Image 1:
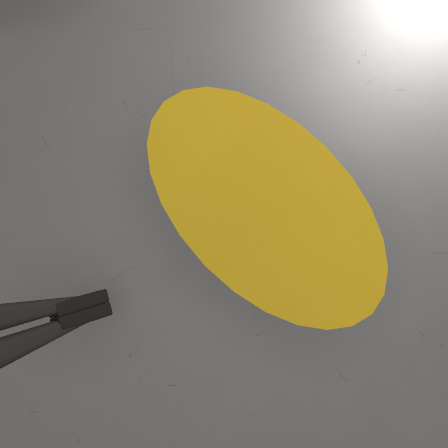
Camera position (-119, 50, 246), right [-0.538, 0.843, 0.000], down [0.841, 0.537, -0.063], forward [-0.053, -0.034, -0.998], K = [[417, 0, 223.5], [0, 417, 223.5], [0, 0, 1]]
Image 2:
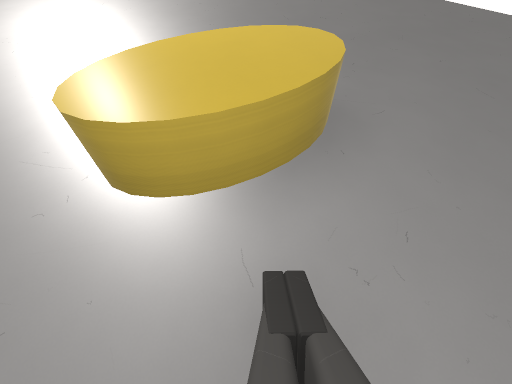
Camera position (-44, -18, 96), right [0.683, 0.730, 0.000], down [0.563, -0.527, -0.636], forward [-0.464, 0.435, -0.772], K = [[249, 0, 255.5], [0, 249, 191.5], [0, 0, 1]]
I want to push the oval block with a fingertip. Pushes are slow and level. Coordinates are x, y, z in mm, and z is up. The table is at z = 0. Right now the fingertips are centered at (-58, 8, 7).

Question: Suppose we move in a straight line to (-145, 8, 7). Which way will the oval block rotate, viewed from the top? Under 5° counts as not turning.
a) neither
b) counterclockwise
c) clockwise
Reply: c
